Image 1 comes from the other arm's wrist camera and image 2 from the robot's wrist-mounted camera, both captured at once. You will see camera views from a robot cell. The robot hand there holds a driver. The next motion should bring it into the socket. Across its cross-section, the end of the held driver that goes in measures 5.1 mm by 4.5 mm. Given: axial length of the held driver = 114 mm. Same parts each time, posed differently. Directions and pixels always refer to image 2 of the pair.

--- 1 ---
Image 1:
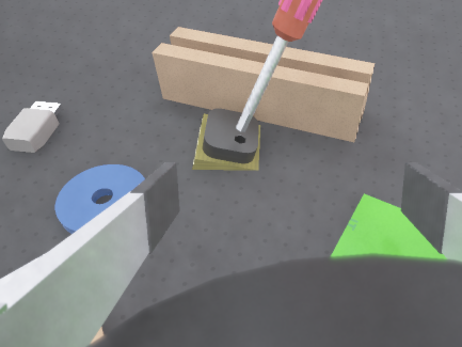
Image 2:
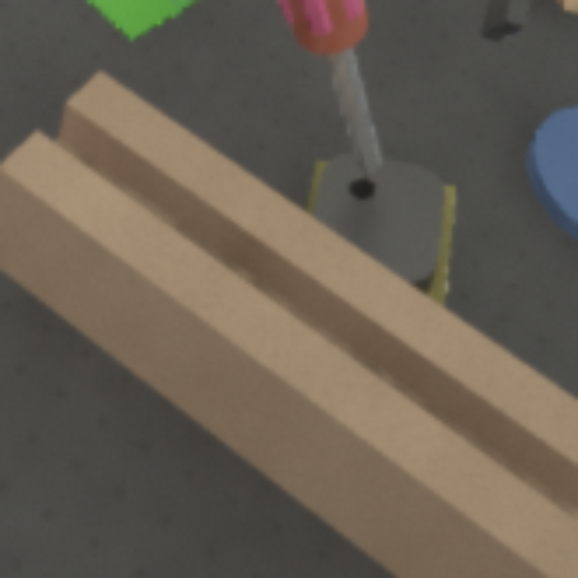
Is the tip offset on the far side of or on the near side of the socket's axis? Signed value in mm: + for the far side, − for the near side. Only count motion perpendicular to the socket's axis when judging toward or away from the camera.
0.9
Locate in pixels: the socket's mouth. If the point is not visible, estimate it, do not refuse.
(361, 188)
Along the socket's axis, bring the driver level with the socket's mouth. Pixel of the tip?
(368, 185)
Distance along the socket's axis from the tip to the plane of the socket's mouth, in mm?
6.9 mm

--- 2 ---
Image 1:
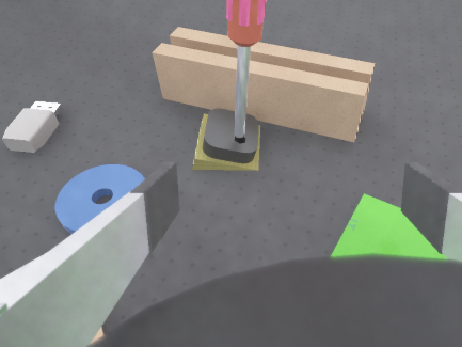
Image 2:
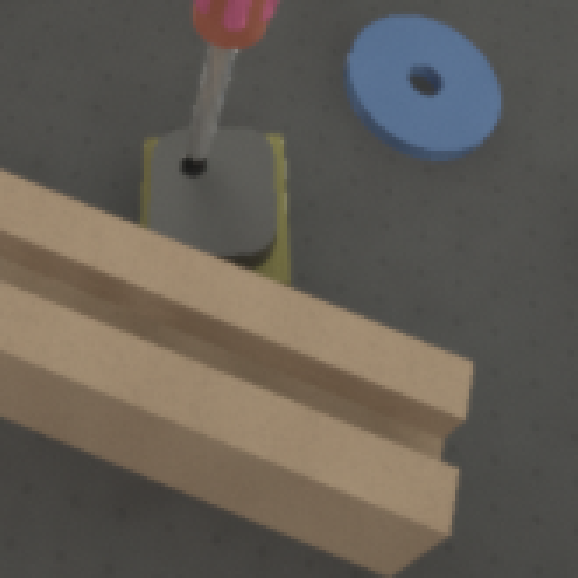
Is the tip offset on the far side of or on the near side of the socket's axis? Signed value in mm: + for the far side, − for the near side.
1.2
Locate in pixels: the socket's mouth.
(193, 164)
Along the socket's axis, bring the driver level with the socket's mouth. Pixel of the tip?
(198, 159)
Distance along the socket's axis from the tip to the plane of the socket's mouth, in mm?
3.6 mm

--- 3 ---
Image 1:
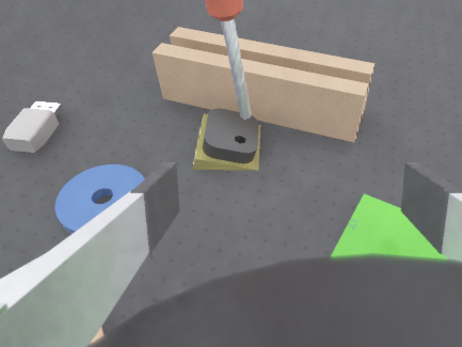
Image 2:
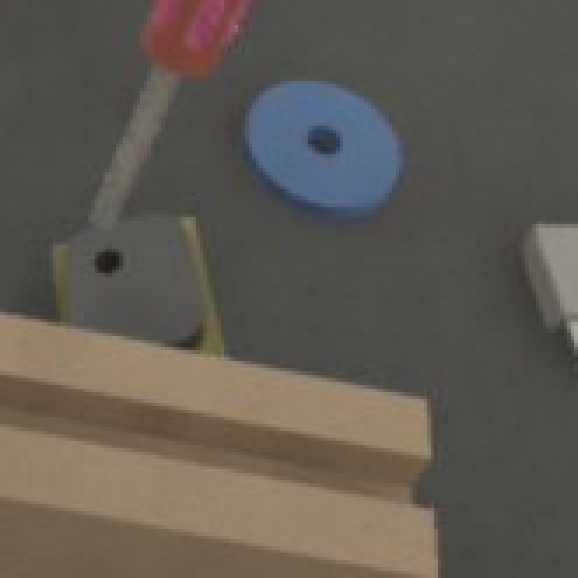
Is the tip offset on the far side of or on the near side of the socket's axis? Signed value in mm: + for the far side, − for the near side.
-0.1
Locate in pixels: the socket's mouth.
(107, 261)
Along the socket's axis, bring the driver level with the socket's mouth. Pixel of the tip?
(107, 261)
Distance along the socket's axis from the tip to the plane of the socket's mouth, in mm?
14.3 mm

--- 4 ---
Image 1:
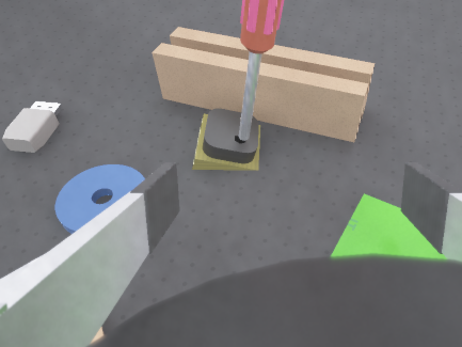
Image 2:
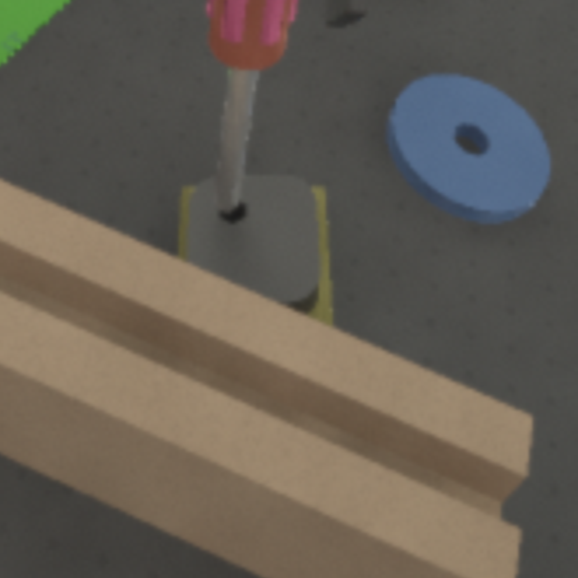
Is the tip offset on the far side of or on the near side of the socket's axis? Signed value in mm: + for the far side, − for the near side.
0.6
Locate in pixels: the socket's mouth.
(232, 210)
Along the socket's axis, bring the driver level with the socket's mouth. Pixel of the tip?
(226, 208)
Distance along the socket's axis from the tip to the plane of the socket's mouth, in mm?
1.9 mm

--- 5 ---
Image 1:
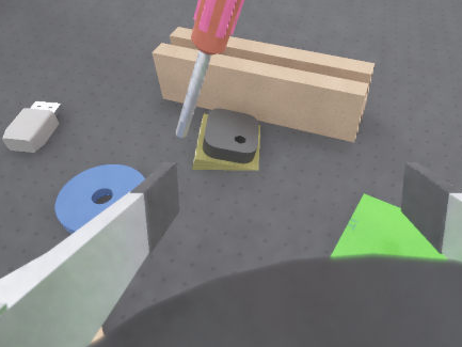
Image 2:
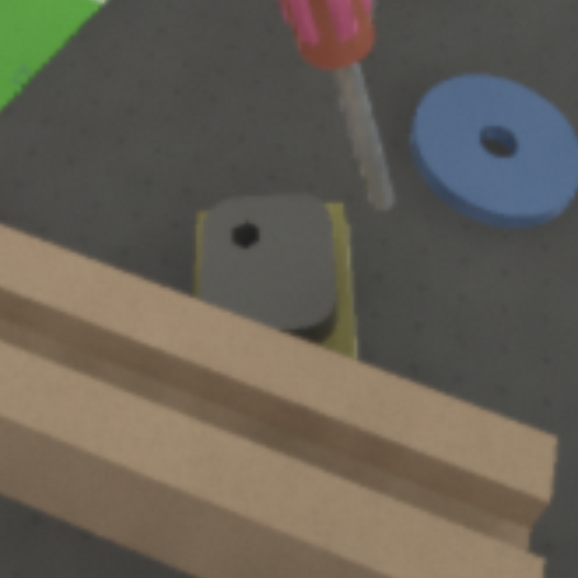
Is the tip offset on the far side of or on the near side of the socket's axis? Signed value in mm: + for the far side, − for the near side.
3.6
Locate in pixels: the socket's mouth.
(245, 234)
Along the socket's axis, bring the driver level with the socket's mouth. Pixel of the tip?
(382, 202)
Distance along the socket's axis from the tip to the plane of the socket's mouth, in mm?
0.4 mm
